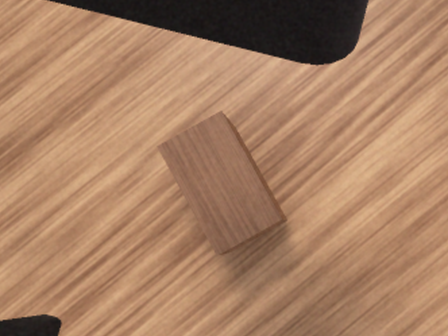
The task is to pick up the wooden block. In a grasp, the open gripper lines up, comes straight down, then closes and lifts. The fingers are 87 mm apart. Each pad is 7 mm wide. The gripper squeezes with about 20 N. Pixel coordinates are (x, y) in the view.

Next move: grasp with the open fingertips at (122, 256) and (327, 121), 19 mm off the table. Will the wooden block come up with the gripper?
Yes.
